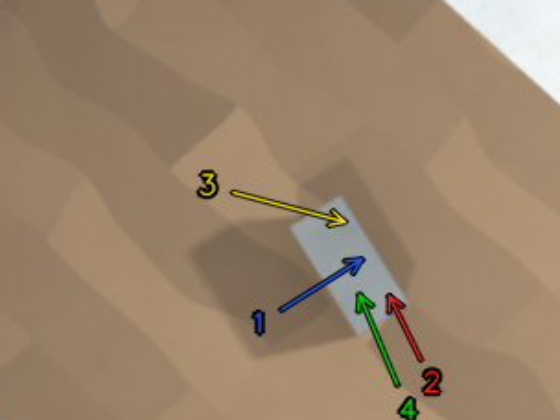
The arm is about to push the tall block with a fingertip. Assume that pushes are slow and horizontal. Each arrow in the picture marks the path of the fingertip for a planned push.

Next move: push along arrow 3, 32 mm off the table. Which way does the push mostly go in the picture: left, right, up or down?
right

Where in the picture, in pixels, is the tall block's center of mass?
[350, 270]

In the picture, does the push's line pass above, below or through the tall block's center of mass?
Above it

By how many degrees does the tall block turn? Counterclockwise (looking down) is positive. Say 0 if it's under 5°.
-23
